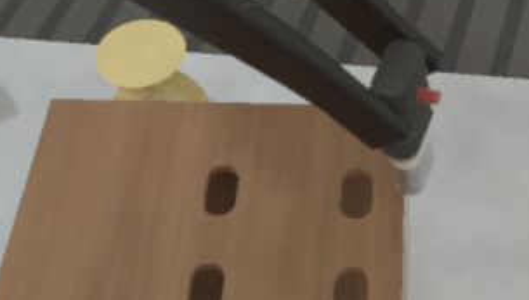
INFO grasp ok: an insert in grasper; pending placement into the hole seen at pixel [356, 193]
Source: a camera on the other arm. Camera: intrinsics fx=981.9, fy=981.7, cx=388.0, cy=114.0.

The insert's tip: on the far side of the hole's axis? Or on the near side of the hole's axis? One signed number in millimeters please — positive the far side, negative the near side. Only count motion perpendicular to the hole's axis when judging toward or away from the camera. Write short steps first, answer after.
Tip at (415, 173), hole at (356, 193)
Gap along the axis ≈ 2.2 mm
Pushed straight in, it lands at (415, 177)
Its miss has a component of 14.5 px to the far side
Scale that way ≈ 3.16 px/mm
Offset = 14.5 / 3.16 = 4.6 mm
=> +4.6
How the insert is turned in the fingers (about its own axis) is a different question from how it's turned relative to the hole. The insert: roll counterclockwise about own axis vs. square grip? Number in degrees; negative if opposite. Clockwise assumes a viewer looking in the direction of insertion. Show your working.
Across its tip, its midline runs from (402, 170) to (428, 176)
Square in the fingers, that would run from (402, 170) to (428, 176)
So it's rolled about 0°
=> 0
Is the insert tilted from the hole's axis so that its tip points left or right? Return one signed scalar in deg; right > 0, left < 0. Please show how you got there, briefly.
Tip at (415, 173)
30 mm back along its center line: (403, 104)
If it were straight, that would be at (418, 103)
The difference has a component of 15.0 px left
At about 4.15 px/mm, that's 15.0 / 4.15 = 3.6 mm
Its rear end leans asin(3.6 / 30) = 7° that way, so its tip points right
=> +7
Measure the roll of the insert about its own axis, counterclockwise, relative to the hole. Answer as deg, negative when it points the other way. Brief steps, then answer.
Across its tip, its midline runs from (402, 170) to (428, 176)
Matched to the hole, that would run from (402, 173) to (429, 172)
So it's rolled about 18° clockwise
=> -18
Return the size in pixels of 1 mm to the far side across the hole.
3.2
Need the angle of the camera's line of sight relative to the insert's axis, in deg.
34
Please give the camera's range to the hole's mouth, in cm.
26.0 cm
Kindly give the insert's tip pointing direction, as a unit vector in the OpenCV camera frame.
[0.12, 0.60, 0.79]
